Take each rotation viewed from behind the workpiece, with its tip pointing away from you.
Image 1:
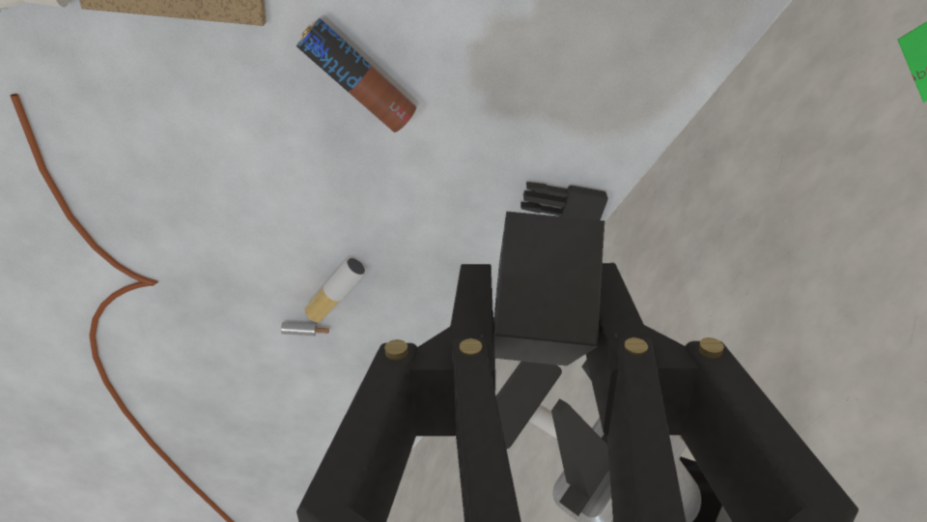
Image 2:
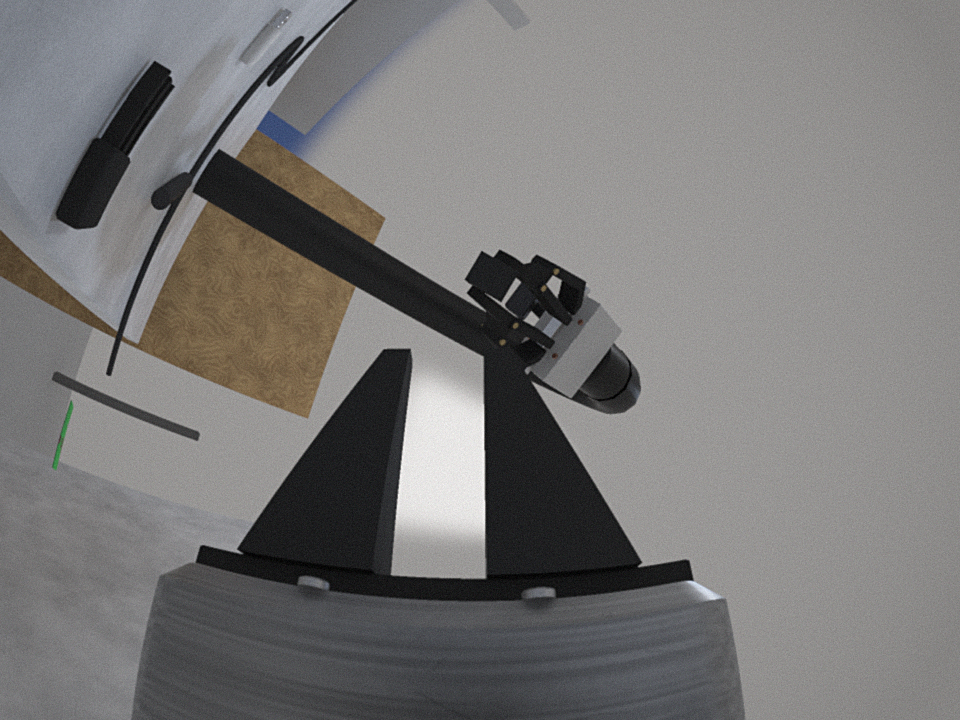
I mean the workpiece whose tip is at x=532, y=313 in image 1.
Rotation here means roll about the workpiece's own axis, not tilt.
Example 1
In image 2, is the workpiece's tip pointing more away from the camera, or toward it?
Toward
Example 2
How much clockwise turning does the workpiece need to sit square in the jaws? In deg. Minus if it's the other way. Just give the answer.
-6
